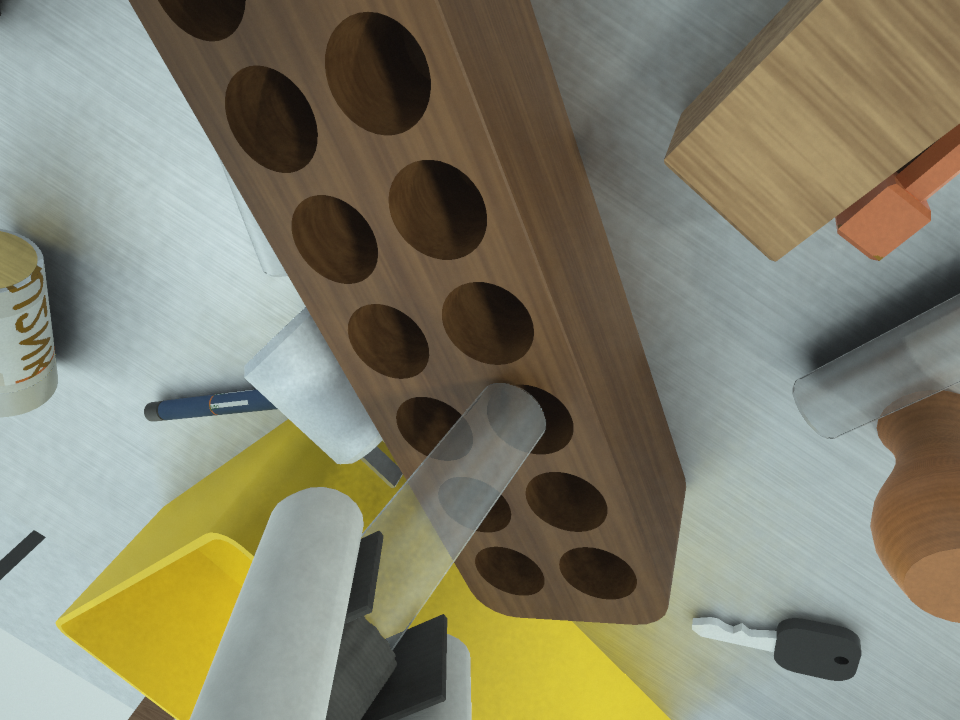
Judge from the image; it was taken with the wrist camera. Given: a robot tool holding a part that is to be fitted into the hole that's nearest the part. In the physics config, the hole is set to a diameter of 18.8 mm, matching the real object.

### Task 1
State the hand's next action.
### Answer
Tilt the part's rear end 9 deg right and 6 deg to the near side, pivoting on its leading end. Move the part 4 mm right and 2 mm to the far side. Then push it straight in.
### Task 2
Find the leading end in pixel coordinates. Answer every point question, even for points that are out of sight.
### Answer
(514, 409)
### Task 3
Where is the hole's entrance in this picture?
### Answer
(529, 420)
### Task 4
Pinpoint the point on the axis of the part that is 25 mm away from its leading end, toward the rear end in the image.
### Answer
(449, 494)
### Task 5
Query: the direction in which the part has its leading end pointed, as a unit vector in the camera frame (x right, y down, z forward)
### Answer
[0.50, -0.56, 0.65]
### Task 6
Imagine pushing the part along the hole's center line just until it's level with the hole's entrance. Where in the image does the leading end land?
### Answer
(516, 405)
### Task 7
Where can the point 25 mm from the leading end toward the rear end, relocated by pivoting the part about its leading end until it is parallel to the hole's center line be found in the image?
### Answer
(472, 498)
